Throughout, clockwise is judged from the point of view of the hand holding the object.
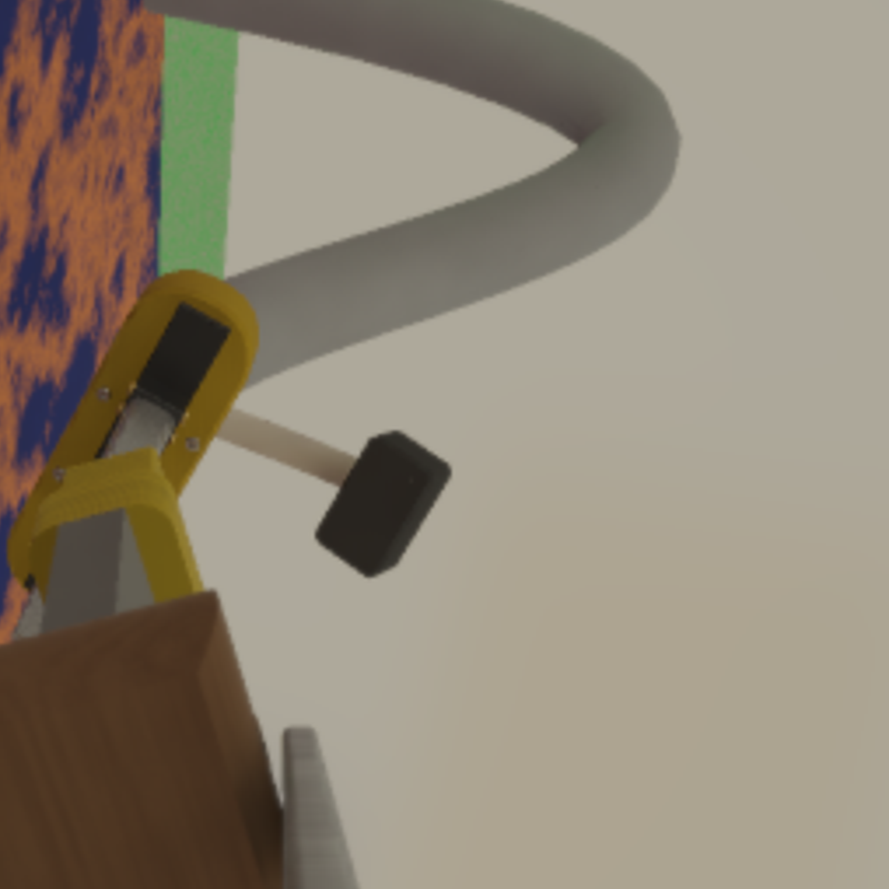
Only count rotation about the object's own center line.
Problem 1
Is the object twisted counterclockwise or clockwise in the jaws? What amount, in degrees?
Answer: 13° counterclockwise
